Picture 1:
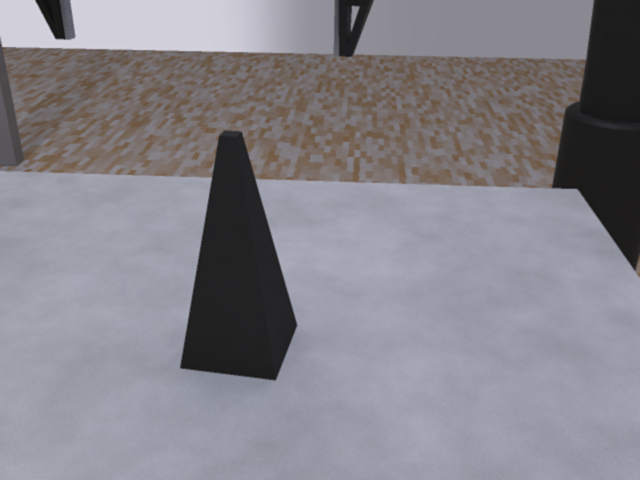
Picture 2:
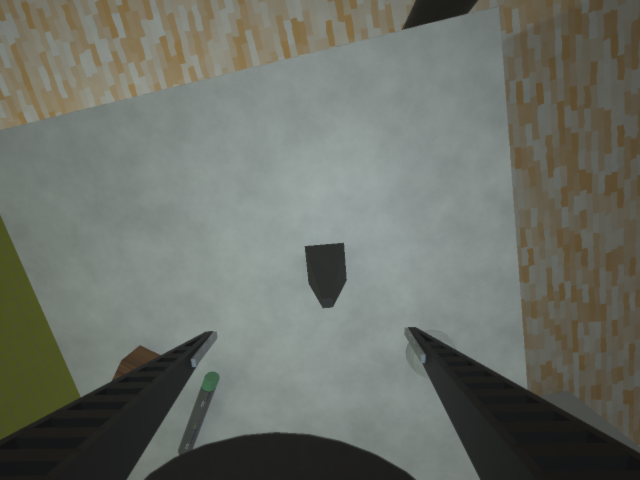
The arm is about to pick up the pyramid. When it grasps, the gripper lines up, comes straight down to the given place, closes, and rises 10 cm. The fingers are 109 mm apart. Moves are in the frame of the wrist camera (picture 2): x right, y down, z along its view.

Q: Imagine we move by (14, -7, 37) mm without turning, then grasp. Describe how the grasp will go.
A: It's held firmly, and lifts cleanly.

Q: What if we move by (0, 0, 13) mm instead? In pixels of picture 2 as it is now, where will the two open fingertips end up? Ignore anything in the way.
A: (225, 326) and (397, 323)

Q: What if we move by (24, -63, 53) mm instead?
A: (274, 230) and (410, 226)

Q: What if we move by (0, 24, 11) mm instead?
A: (225, 365) and (397, 362)

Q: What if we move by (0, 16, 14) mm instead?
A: (226, 351) and (396, 348)

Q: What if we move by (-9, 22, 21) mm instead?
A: (217, 354) and (379, 351)

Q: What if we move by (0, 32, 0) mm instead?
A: (216, 388) and (403, 385)

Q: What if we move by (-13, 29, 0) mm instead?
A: (194, 383) and (380, 380)

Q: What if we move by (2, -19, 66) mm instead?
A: (252, 282) and (379, 279)
